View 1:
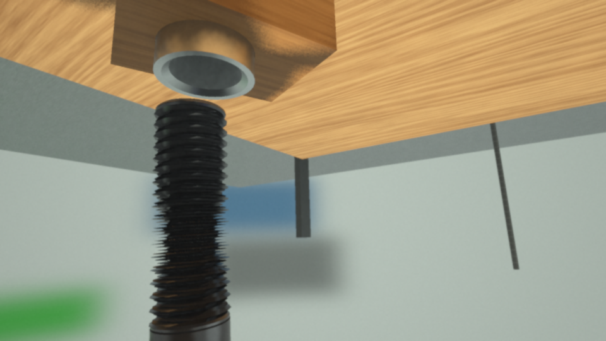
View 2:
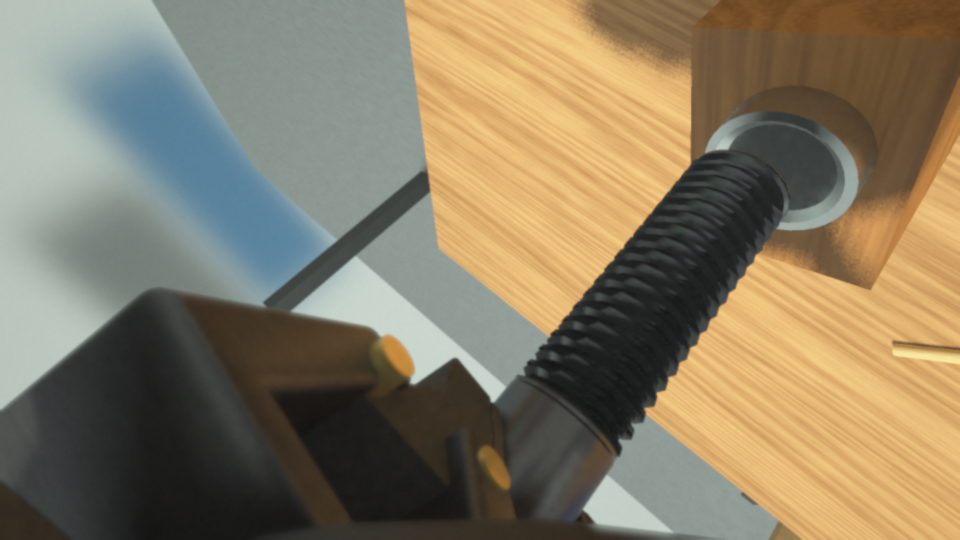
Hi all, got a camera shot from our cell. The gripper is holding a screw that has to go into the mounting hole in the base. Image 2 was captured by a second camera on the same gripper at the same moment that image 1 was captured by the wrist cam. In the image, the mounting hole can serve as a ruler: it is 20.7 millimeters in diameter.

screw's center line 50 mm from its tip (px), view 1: x=191, y=292
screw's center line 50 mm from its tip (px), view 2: x=586, y=387
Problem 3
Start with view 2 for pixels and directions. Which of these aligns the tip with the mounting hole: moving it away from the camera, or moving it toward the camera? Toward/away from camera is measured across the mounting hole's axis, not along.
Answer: away
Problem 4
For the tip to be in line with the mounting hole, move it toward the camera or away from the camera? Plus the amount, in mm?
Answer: away, 1.7 mm
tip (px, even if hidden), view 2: x=736, y=189
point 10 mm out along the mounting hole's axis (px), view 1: x=204, y=110
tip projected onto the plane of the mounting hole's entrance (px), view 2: x=760, y=159
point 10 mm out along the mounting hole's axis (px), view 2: x=749, y=205
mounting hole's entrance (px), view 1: x=206, y=78
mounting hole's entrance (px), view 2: x=773, y=174
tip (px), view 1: x=191, y=111
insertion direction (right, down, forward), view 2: [0.67, -0.66, 0.35]
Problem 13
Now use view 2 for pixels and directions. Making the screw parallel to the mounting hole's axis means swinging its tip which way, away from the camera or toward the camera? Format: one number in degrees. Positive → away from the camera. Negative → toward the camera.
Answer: 2.2
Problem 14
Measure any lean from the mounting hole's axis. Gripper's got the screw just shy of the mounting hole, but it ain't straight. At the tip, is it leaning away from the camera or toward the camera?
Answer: Toward
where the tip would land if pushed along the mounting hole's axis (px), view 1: x=193, y=80
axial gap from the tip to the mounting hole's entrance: 9.8 mm
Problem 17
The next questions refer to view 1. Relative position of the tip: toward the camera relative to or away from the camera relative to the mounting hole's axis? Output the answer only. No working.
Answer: away
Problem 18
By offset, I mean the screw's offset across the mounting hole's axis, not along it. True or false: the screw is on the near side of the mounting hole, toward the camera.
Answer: False
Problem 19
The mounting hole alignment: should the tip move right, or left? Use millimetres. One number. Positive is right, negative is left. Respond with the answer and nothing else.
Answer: 3.6
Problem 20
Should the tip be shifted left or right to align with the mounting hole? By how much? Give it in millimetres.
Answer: right, 3.6 mm
